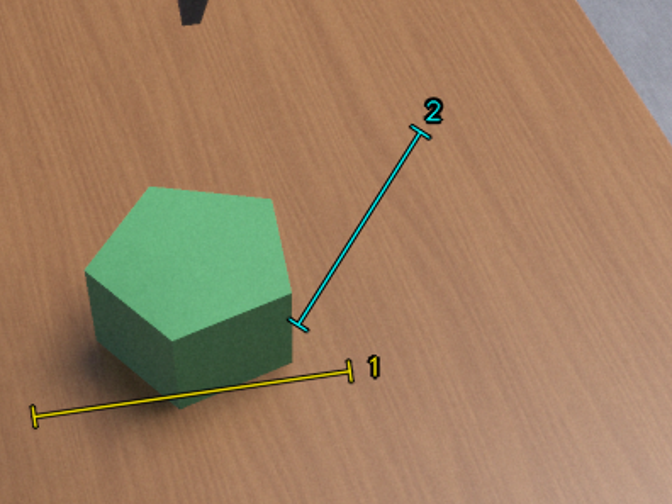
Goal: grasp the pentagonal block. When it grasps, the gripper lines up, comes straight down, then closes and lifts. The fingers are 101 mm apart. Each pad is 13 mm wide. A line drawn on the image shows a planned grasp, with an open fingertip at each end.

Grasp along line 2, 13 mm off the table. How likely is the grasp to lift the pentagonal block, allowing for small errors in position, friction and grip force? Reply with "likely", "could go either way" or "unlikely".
unlikely
